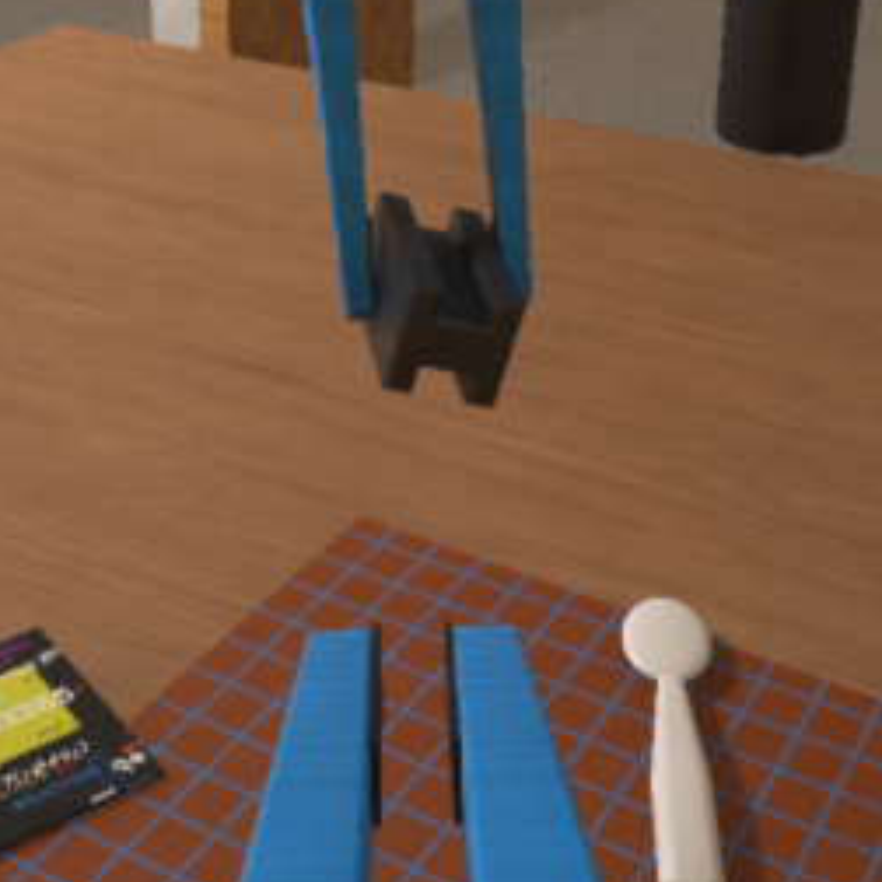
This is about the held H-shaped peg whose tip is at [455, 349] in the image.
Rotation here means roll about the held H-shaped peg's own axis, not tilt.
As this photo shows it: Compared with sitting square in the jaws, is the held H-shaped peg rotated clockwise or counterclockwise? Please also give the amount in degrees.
15 deg clockwise
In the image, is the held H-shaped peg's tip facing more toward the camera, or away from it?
Toward
